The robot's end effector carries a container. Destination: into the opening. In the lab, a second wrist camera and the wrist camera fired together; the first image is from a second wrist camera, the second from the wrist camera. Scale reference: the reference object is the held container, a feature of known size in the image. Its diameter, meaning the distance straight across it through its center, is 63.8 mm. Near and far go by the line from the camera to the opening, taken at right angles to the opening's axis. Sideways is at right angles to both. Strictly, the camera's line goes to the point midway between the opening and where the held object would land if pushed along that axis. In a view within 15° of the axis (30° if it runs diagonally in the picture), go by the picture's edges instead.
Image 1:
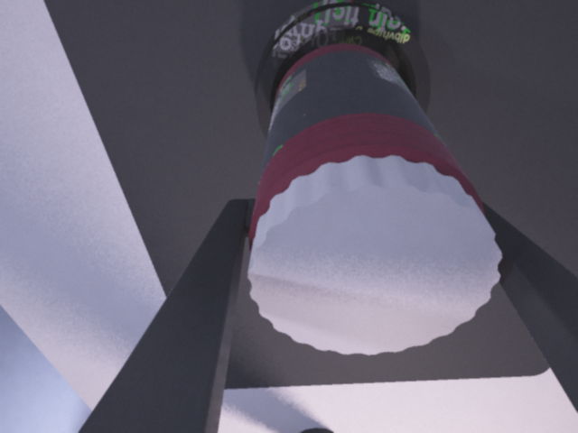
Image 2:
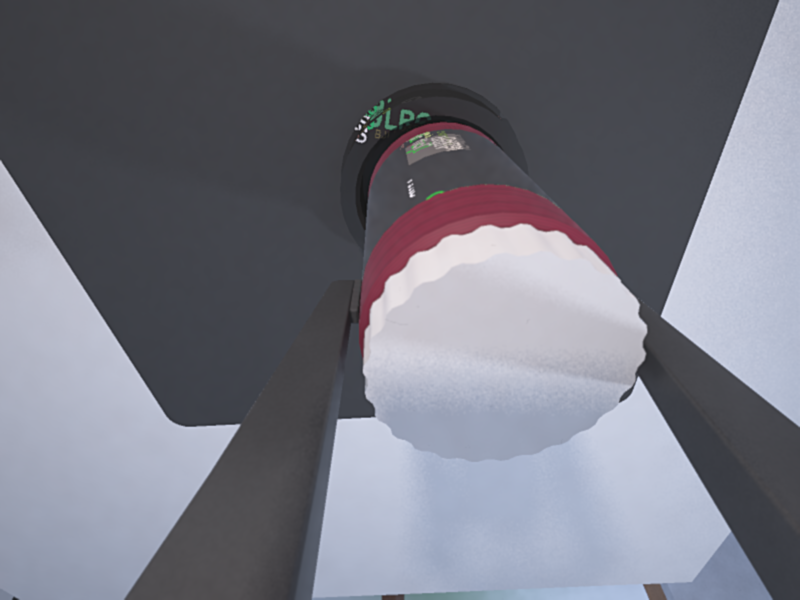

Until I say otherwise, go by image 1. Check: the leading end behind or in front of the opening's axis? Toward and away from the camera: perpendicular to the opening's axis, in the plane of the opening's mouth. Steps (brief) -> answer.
Image 1: leading end at [338, 112], opening at [342, 105]
Image 2: leading end at [439, 197], opening at [434, 200]
Let g be the gap along the axis, d the offset away from image 1's camera, and s the offset to the right in image 1
s ≈ -2.9 mm
In image 1 it looks 2.1 mm out along the axis: 0.34 g + 0.94 d + 0.02 s = 2.1
In image 2 it looks -0.5 mm out along the axis: 0.38 g - 0.91 d + 0.17 s = -0.5
Solving: g = 2.9 mm, d = 1.2 mm
=> Behind

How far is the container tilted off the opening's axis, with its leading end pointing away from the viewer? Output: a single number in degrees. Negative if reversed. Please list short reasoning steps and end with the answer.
If it were straight, the container would be seen about 21° from end-on
It's seen about 22° from end-on
Its tail end leans 22 - 21 = 1° away from the viewer, so its leading end points toward the viewer
=> -1
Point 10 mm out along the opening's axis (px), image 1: [344, 112]
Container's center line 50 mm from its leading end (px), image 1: [347, 161]
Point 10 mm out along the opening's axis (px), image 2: [435, 208]
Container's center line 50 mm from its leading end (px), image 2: [457, 247]
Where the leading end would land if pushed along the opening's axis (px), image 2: [439, 195]
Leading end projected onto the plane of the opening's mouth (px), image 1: [337, 110]
